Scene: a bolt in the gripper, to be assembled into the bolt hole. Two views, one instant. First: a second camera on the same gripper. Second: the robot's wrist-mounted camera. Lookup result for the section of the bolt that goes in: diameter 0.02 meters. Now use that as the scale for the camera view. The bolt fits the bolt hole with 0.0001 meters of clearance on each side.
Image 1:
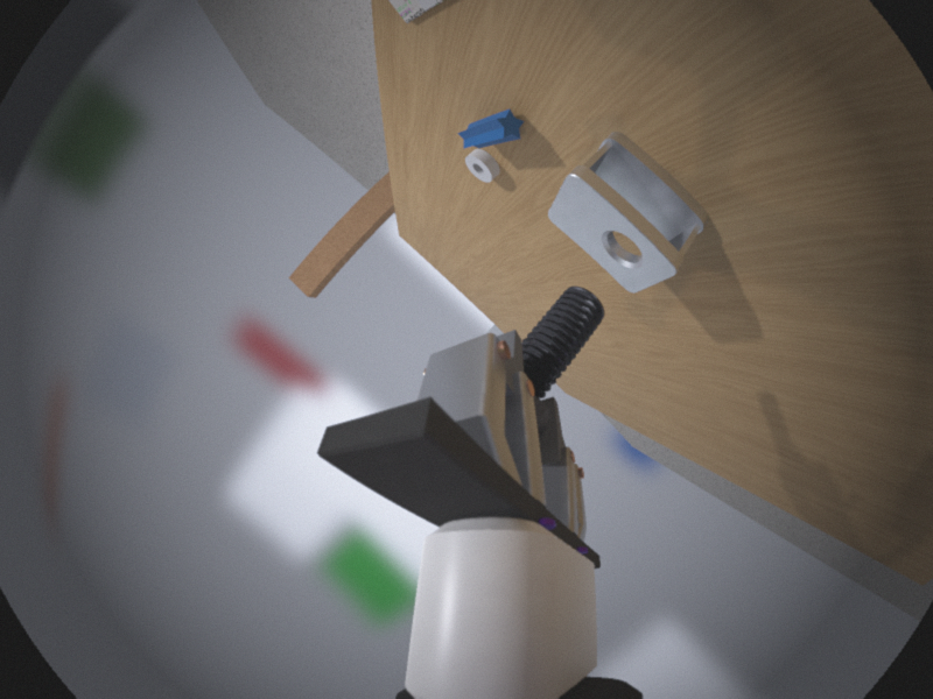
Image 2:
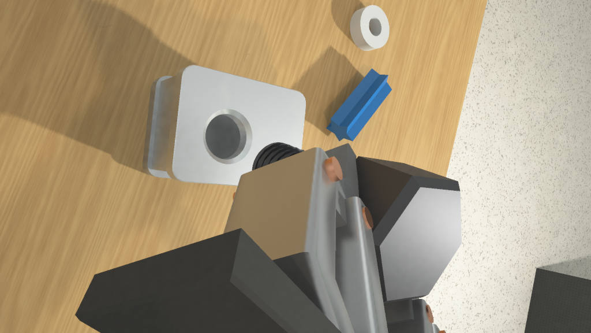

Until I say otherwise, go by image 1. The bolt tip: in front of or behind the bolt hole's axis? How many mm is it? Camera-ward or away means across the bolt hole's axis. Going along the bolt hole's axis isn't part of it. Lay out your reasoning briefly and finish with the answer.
Image 1: tip at (585, 303), bolt hole at (622, 250)
Image 2: tip at (274, 167), bolt hole at (228, 136)
Let g be the gap along the axis, d the offset away from image 1's camera, and s the offset to the right in image 1
s ≈ 2.0 mm
In image 1 it looks 26.6 mm out along the axis: 0.84 g + 0.54 d = 26.6
In image 2 it looks 11.9 mm across the axis (down is positive): -1.0 d - 0.04 s = 11.9
Solving: g = 39.4 mm, d = -12.0 mm
Answer: 12.0 mm in front

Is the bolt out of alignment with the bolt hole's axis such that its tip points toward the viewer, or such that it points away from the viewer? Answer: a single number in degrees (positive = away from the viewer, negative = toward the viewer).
13

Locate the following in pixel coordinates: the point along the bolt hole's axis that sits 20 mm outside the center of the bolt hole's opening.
(599, 278)

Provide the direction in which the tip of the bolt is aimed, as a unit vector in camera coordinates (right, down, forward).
[0.66, -0.71, 0.27]

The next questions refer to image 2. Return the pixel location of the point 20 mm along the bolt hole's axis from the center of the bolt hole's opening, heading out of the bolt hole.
(251, 135)

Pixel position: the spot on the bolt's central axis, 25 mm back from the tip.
(316, 189)

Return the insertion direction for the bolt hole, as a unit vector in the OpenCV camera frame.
[-0.59, -0.03, 0.81]

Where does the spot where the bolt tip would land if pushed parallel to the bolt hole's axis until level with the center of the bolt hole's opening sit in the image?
(225, 164)

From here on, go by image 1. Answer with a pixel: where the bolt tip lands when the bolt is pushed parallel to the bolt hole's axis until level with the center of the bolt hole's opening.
(633, 242)

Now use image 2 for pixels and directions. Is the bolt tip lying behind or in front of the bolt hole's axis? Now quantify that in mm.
1.6 mm in front

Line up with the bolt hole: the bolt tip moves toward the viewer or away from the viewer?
away

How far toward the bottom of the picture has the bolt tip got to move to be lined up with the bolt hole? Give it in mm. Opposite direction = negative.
-12.1
